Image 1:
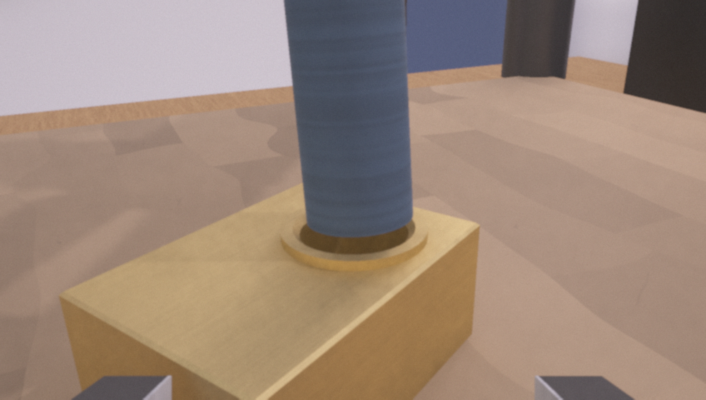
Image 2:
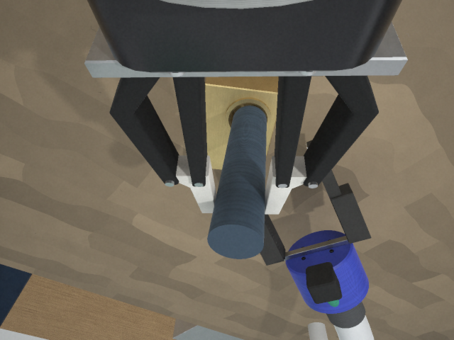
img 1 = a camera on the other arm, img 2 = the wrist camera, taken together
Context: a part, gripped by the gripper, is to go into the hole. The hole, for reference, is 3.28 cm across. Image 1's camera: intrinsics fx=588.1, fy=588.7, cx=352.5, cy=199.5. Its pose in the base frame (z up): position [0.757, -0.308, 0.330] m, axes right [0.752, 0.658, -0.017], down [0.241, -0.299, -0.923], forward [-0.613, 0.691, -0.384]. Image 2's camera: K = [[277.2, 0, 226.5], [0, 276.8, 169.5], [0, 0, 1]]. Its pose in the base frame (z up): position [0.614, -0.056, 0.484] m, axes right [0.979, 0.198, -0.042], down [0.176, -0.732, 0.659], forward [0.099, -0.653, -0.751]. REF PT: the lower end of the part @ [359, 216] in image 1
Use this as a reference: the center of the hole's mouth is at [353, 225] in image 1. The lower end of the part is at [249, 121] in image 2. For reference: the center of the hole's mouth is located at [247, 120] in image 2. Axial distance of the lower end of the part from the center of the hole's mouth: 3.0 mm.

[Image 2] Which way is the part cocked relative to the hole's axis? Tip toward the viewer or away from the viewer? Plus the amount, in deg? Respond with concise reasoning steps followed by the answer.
If it were straight, the part would be seen about 31° from end-on
It's seen about 30° from end-on
Its tail end leans 31 - 30 = 1° toward the viewer, so its tip points away from the viewer
So: Away, 1°
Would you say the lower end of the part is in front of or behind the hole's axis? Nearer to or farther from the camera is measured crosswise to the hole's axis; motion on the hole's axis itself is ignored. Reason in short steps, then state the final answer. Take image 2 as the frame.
Image 2: tip at [249, 121], hole at [247, 120]
Image 1: tip at [359, 216], hole at [353, 225]
Let g be the gap along the axis, d the offset away from image 2's camera, and s the offset to the right in image 2
s ≈ 1.6 mm
In image 2 it looks 0.8 mm out along the axis: 0.52 g + 0.86 d = 0.8
In image 1 it looks 2.8 mm out along the axis: 0.91 g - 0.38 d - 0.18 s = 2.8
Solving: g = 3.0 mm, d = -0.9 mm
So: In front
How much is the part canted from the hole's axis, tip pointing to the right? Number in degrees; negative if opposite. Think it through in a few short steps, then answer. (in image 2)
Tip at [249, 121]
50 mm back along its center line: [245, 152]
If it were straight, that would be at [250, 154]
The difference has a component of 4.8 px to the left
At about 1.26 px/mm, that's 4.8 / 1.26 = 3.8 mm
Its tail end leans asin(3.8 / 50) = 4° that way, so its tip points to the right
So: 4
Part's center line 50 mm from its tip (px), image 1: [347, 43]
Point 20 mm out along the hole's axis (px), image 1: [352, 162]
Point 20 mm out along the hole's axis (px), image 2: [248, 132]
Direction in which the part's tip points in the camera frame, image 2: [0.12, -0.63, 0.76]
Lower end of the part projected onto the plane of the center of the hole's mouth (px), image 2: [249, 119]
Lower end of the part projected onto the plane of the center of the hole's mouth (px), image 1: [359, 225]
